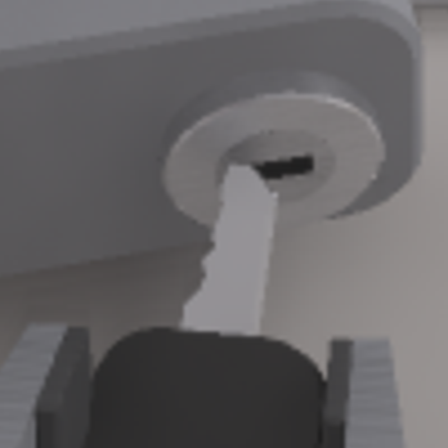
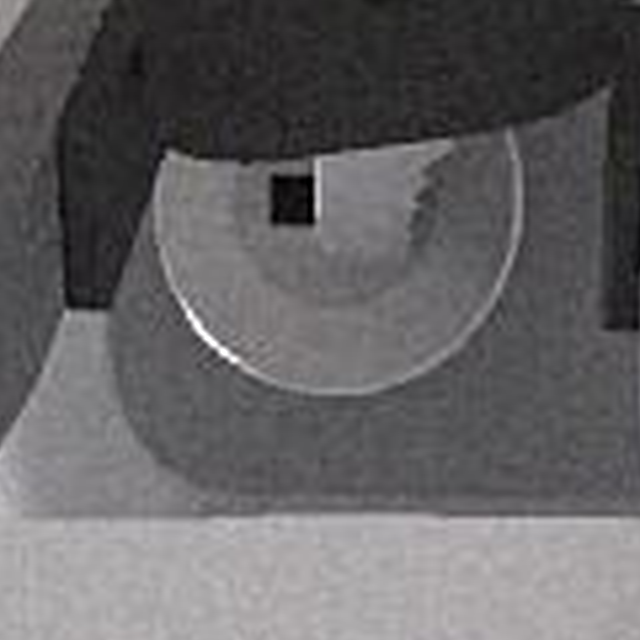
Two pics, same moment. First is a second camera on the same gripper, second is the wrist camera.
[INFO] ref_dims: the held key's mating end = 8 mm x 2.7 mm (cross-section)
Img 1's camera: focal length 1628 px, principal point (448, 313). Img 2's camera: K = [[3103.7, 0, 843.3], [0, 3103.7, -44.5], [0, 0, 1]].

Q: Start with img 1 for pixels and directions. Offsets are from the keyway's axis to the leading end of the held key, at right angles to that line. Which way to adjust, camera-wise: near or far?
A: Far.
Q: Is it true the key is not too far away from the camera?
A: Yes
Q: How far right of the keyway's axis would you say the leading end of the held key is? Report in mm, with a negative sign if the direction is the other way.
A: -3.5
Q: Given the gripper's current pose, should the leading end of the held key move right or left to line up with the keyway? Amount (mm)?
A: right, 3.5 mm
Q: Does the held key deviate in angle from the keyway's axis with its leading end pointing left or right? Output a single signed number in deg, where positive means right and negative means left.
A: 19
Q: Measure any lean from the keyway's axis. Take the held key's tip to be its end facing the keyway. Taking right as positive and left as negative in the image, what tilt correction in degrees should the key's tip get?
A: -19°
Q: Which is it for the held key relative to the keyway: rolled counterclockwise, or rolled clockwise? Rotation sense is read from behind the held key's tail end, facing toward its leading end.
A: counterclockwise
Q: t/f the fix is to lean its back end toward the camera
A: true
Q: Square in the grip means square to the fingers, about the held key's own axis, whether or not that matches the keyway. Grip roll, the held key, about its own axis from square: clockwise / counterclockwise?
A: counterclockwise
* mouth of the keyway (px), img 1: (275, 169)
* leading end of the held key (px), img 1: (243, 168)
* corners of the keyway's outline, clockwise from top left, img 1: (235, 166), (312, 153), (314, 172), (238, 184)
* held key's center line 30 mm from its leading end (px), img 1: (204, 433)
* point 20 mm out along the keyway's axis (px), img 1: (305, 314)
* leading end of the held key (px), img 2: (380, 238)
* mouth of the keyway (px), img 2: (334, 200)
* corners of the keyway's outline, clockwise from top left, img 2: (270, 174), (398, 173), (398, 226), (269, 226)
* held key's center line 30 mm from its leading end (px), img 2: (386, 39)
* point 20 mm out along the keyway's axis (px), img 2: (215, 200)
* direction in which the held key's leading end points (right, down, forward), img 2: [-0.14, 0.45, 0.88]
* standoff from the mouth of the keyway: 1.0 mm
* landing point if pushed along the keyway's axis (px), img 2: (386, 238)
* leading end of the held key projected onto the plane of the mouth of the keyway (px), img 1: (242, 161)
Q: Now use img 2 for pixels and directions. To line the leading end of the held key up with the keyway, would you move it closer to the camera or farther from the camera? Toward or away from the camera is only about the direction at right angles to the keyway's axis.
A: farther
